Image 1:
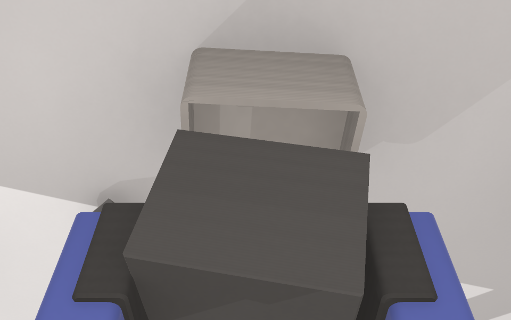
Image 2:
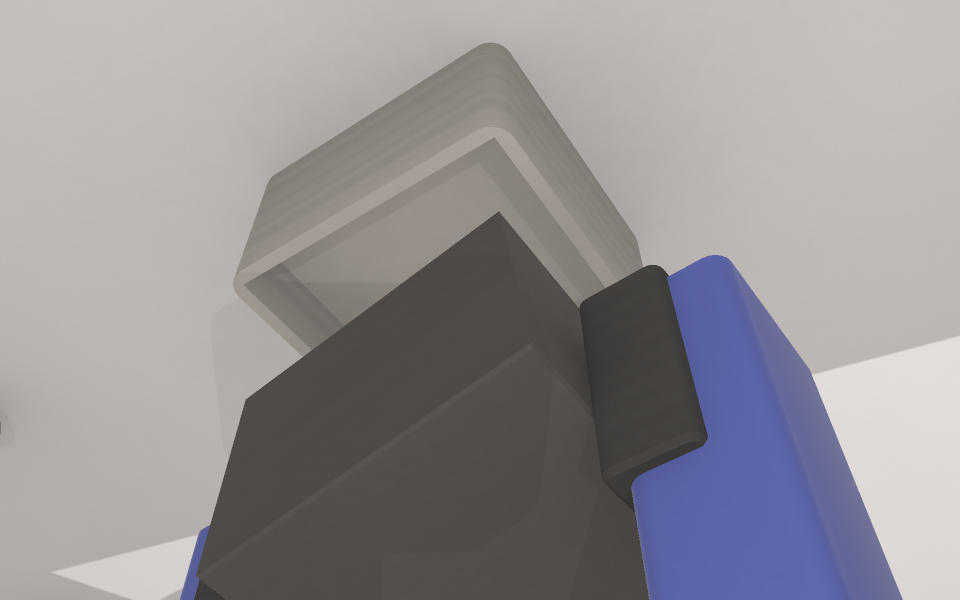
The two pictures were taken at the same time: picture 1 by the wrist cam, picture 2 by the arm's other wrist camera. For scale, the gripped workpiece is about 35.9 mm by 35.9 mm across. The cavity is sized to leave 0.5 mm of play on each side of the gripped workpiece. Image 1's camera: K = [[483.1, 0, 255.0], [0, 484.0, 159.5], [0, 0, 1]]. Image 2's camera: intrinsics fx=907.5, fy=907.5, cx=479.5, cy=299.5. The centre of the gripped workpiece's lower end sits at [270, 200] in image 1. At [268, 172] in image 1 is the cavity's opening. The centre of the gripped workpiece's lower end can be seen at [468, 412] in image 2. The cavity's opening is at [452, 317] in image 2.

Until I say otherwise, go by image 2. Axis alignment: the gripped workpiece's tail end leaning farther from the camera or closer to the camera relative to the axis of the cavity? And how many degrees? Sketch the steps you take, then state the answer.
If it were straight, the gripped workpiece would be seen about 46° from end-on
It's seen about 34° from end-on
Its tail end leans 46 - 34 = 12° closer to the camera, so its leading end points farther from the camera
=> Closer, 12 degrees
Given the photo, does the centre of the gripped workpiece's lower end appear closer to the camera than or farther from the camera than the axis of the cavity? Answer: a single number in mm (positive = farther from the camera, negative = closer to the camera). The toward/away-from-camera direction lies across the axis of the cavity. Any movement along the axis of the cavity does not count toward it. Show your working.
Image 2: leading end at [468, 412], cavity at [452, 317]
Image 1: leading end at [270, 200], cavity at [268, 172]
Let g be the gap along the axis, d the offset away from image 2's camera, and s the offset to the right in image 2
s ≈ 2.3 mm
In image 2 it looks 11.1 mm out along the axis: 0.64 g + 0.76 d - 0.01 s = 11.1
In image 1 it looks 6.0 mm out along the axis: 0.66 g - 0.56 d - 0.5 s = 6.0
Solving: g = 13.6 mm, d = 3.2 mm
=> +3.2
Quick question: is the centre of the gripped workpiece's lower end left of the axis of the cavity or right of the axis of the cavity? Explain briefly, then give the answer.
Leading end at [468, 412], cavity at [452, 317]
Gap along the axis ≈ 13.6 mm
Pushed straight in, it lands at [469, 336]
Its miss has a component of 18.4 px right
Scale that way ≈ 7.87 px/mm
Offset = 18.4 / 7.87 = 2.3 mm
=> Right
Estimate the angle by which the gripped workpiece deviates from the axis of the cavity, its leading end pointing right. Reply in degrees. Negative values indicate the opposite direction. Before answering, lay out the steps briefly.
Leading end at [468, 412]
20 mm back along its center line: [481, 528]
If it were straight, that would be at [465, 558]
The difference has a component of 14.4 px right
At about 10.18 px/mm, that's 14.4 / 10.18 = 1.4 mm
Its tail end leans asin(1.4 / 20) = 4° that way, so its leading end points left
=> -4
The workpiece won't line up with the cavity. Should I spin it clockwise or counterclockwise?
Spin it 3° clockwise.
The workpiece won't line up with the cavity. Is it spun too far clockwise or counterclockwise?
It's spun 3° too far counterclockwise.
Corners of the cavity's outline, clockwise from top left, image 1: [188, 103], [359, 111], [332, 227], [192, 221]
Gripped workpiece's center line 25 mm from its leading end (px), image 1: [246, 310]
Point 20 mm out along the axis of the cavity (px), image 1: [270, 236]
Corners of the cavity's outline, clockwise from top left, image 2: [243, 284], [494, 137], [649, 347], [420, 452]
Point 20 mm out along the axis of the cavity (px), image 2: [446, 435]
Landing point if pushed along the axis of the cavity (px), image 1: [269, 159]
